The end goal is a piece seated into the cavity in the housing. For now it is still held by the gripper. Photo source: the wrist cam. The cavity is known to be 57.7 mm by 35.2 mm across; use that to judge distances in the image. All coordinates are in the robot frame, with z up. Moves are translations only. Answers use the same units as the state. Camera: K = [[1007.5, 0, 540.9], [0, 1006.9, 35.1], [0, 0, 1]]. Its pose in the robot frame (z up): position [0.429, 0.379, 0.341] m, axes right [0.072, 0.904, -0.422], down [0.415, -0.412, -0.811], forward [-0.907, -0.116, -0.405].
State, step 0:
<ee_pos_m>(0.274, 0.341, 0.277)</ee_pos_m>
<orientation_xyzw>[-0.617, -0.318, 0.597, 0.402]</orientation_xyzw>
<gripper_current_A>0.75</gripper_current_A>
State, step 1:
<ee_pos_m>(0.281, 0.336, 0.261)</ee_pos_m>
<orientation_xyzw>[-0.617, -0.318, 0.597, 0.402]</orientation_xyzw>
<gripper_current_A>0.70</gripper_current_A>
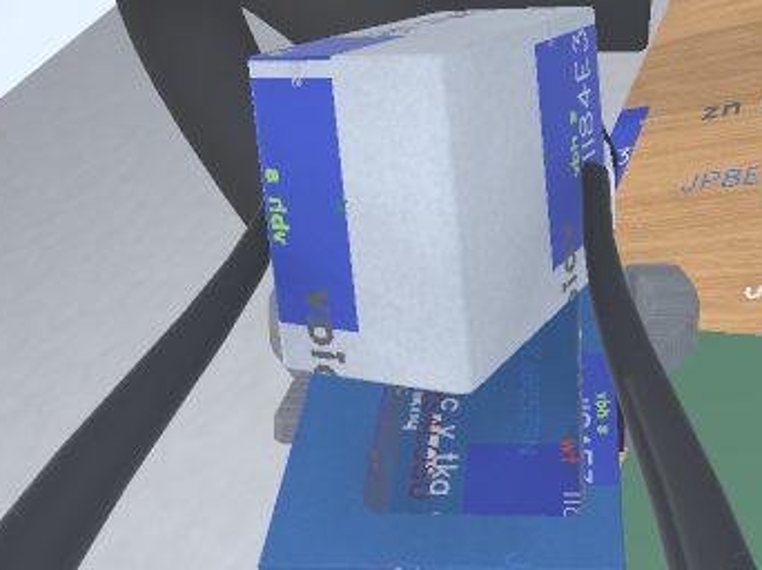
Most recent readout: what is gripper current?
0.70 A

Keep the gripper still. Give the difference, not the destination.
(0.000, 0.000, 0.000)

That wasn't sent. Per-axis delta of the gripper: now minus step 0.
(0.007, -0.005, -0.016)

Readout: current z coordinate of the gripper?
0.261
